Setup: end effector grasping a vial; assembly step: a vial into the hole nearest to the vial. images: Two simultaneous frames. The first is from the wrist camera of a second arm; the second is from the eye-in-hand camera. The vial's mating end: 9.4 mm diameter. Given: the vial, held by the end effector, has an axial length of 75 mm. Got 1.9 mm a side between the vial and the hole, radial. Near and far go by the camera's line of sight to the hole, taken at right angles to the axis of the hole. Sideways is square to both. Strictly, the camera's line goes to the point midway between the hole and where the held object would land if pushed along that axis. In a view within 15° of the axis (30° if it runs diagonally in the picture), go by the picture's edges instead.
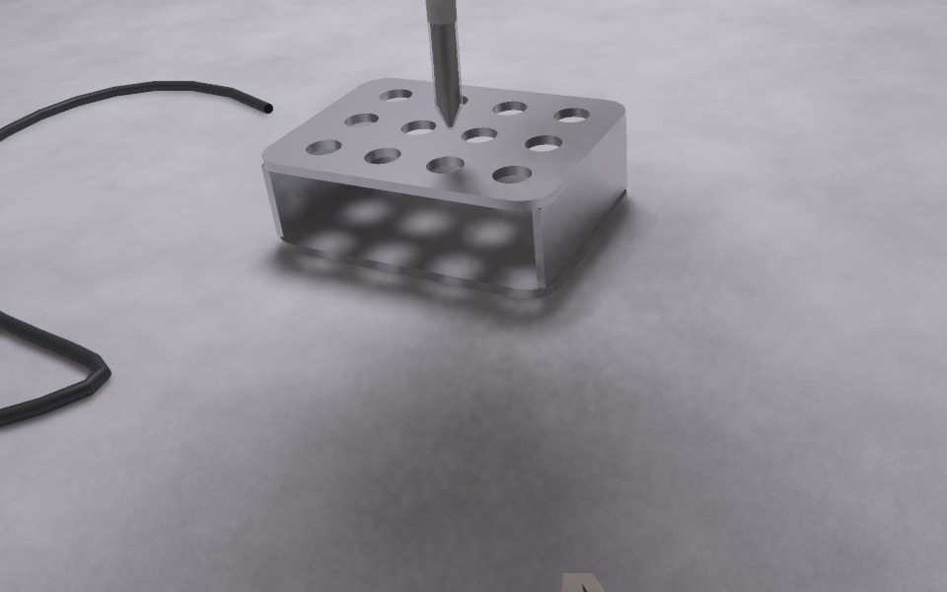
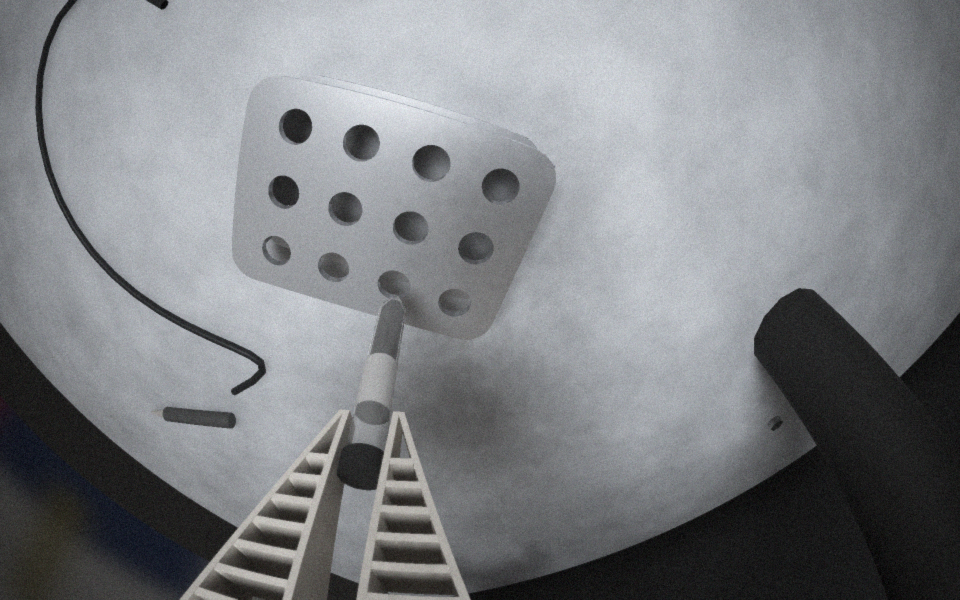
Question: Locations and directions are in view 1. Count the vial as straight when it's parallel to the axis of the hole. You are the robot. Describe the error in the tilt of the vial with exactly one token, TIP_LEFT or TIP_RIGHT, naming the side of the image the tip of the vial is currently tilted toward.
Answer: TIP_LEFT
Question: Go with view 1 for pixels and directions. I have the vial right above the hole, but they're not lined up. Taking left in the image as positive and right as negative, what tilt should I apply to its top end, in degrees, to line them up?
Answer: 2°
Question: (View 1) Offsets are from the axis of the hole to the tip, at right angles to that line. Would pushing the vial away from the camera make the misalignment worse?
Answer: Yes
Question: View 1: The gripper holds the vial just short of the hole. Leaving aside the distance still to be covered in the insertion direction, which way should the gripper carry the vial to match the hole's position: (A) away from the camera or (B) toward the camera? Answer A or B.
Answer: B
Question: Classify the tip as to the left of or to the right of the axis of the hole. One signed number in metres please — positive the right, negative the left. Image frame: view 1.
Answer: 0.0032
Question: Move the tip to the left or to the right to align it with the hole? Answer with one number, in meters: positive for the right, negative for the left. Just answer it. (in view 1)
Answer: -0.0032
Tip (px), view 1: (450, 128)
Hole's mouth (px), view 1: (445, 164)
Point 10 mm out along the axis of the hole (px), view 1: (442, 138)
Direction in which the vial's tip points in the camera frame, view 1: [0.06, 0.84, 0.55]
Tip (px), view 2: (395, 298)
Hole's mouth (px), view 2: (393, 285)
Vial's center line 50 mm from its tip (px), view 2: (375, 397)
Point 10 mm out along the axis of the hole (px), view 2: (389, 298)
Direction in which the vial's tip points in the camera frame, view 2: [-0.05, -0.54, 0.84]
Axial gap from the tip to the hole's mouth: 0.0127 m
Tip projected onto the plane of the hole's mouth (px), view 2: (400, 281)
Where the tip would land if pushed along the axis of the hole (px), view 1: (454, 162)
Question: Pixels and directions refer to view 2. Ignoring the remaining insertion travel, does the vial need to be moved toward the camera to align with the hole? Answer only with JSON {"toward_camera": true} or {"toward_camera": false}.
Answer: {"toward_camera": false}
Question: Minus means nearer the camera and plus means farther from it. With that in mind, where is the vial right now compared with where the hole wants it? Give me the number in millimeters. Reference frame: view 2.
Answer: -2.7 mm
